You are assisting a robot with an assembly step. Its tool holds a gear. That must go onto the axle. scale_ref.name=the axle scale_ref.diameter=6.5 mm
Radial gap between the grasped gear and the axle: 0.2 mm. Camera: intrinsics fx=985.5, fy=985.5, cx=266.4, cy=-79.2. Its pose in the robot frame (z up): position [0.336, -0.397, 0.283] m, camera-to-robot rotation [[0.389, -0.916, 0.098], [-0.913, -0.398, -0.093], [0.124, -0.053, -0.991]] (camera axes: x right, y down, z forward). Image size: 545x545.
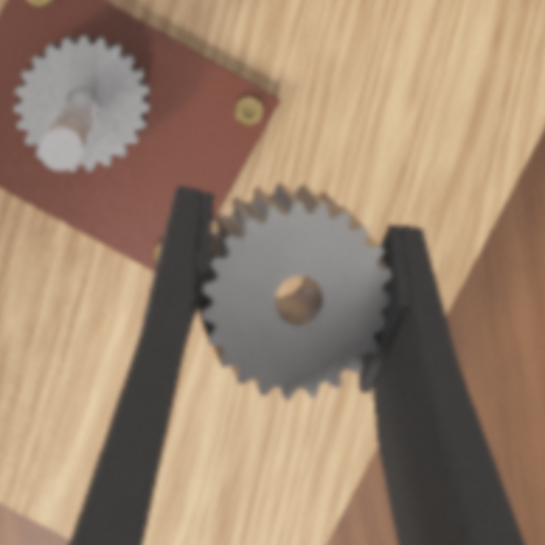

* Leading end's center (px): [281, 273]
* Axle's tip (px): [61, 149]
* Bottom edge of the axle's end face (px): [60, 170]
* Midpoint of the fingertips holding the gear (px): [286, 253]
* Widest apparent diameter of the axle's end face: 43 px
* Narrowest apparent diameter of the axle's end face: 42 px
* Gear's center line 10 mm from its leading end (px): [295, 295]
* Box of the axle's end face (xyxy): [39, 128, 82, 170]
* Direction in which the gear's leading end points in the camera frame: [-0.19, 0.03, 0.98]
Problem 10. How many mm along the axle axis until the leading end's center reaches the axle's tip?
Can't tell exactly when looking along the axis: roughly 0 to 8 mm. A side view would help.
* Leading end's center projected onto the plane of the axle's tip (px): [278, 266]
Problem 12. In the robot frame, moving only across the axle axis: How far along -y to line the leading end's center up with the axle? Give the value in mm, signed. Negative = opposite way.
-38.7
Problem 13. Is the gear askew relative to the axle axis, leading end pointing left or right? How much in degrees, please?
Left, 4°
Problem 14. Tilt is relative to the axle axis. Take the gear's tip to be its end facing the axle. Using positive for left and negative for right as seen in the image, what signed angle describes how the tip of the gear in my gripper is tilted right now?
4°
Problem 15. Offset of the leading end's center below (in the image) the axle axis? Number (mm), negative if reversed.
19.0
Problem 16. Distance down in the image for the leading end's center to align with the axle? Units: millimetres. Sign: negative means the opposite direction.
-19.0
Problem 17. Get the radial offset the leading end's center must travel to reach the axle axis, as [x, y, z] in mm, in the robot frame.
[4.2, 38.7, 0.0]
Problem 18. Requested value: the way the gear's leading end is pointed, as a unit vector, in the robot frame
[-0.01, 0.07, -1.00]
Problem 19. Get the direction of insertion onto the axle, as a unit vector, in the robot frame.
[0.00, 0.00, -1.00]
